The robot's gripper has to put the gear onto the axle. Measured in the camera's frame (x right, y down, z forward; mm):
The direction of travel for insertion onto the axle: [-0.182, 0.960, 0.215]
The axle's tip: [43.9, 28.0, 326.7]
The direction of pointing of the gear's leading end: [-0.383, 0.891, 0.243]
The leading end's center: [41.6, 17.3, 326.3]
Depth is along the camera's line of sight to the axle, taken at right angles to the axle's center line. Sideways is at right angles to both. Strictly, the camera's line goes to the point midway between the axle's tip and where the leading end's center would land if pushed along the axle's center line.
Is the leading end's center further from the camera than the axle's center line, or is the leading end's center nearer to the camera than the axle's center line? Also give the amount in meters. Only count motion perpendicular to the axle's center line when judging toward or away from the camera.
further, 0.0012 m

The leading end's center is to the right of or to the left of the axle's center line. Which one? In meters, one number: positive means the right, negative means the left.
-0.0045

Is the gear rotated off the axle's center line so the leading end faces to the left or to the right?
left

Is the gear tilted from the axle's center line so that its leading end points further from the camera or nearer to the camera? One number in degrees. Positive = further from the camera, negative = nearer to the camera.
0
